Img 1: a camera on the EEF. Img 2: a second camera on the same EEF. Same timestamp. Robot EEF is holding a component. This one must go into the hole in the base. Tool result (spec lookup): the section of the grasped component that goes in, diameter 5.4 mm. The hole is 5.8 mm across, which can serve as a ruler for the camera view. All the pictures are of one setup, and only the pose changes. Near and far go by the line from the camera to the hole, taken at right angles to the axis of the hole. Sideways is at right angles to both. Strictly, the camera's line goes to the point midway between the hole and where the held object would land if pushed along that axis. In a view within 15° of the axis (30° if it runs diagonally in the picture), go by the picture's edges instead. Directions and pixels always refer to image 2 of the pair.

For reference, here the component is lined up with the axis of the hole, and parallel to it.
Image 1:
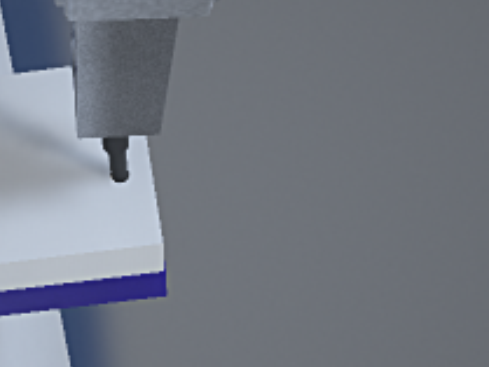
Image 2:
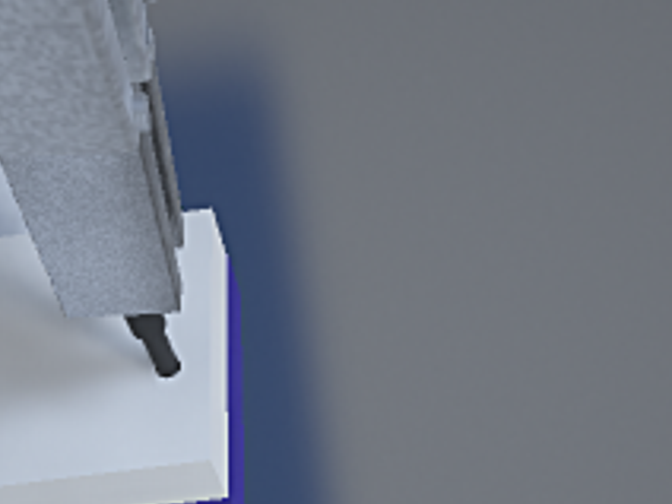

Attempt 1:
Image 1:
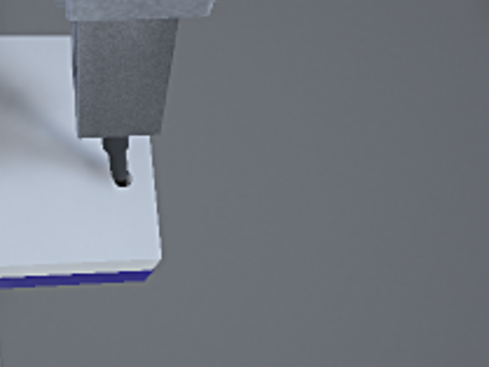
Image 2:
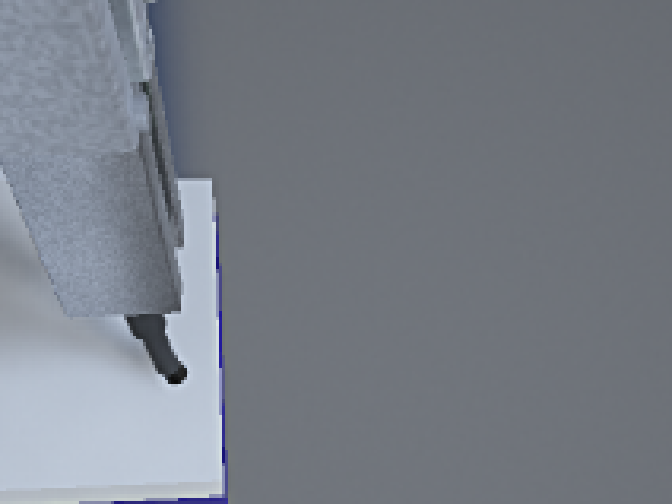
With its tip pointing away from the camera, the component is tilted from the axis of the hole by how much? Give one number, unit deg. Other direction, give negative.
-19
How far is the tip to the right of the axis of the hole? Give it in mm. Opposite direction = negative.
-1
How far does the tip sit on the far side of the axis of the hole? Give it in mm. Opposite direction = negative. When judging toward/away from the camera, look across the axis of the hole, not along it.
1
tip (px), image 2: (168, 366)
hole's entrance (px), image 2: (174, 372)
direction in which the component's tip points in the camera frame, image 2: [0.10, 0.53, 0.84]

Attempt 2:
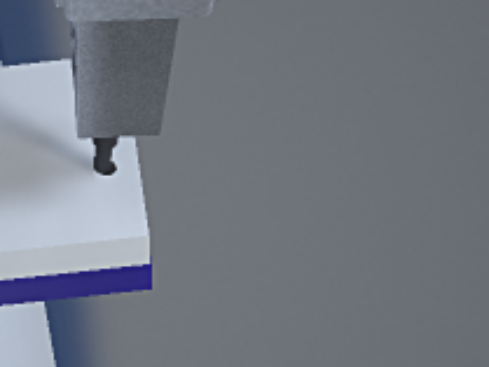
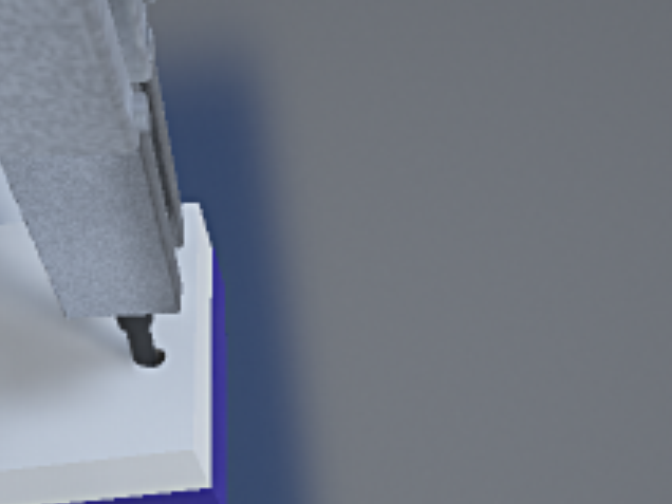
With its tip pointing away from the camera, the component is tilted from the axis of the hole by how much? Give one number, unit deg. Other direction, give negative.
7
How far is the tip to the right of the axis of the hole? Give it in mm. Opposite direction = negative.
-2
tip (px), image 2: (144, 356)
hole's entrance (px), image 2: (152, 357)
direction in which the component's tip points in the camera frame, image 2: [-0.08, 0.48, 0.87]

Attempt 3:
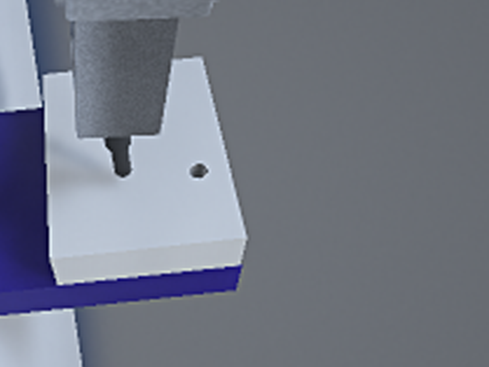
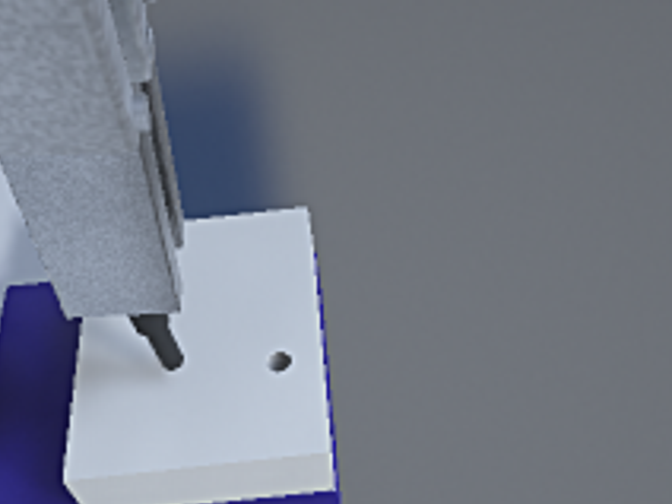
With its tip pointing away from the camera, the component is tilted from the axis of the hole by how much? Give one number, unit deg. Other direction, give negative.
1
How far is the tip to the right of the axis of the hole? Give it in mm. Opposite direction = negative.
-23
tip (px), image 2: (173, 361)
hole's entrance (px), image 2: (278, 361)
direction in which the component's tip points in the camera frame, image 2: [0.13, 0.50, 0.86]

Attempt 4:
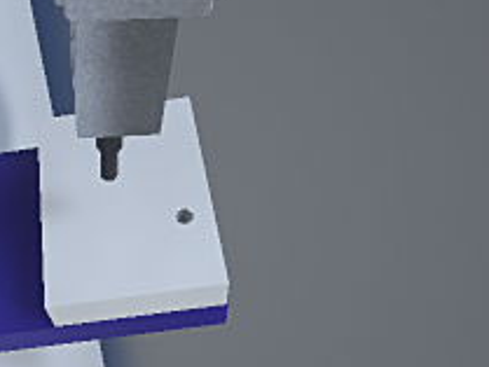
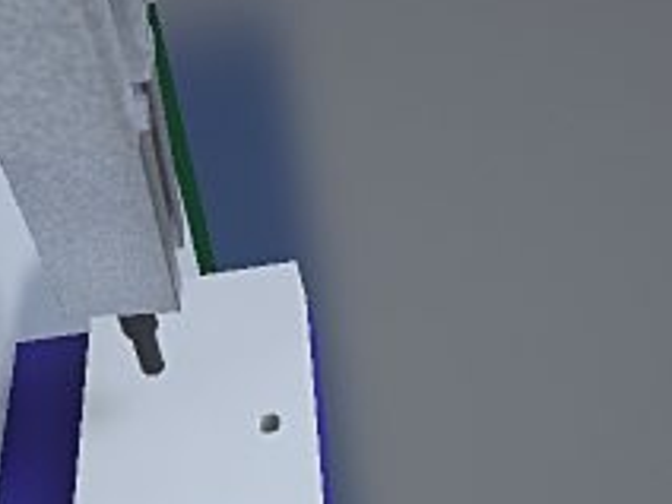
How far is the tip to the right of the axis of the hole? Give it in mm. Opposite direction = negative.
-19
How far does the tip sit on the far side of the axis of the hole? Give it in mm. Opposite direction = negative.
14
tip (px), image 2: (153, 367)
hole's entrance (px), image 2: (268, 422)
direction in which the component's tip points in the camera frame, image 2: [-0.01, 0.54, 0.84]

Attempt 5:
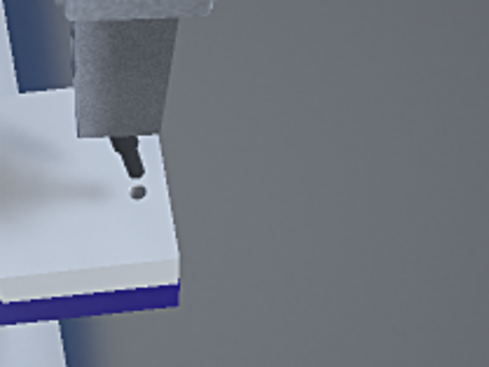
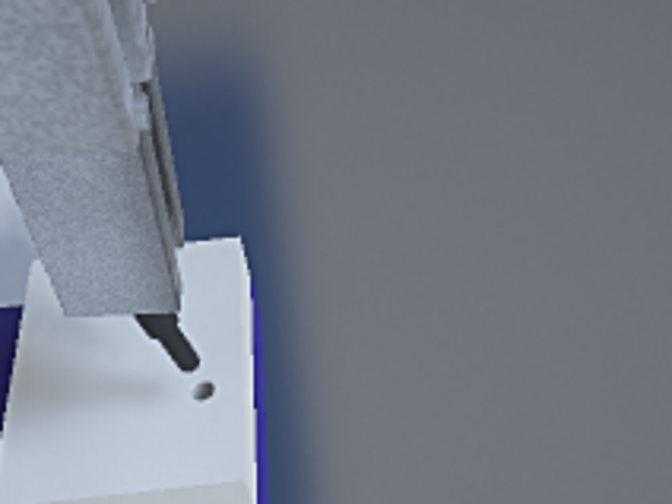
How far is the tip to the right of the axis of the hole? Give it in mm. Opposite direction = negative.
0
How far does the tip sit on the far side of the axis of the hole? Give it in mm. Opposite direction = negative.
-1
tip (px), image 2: (190, 364)
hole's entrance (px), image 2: (202, 390)
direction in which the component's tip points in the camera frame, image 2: [0.26, 0.51, 0.82]
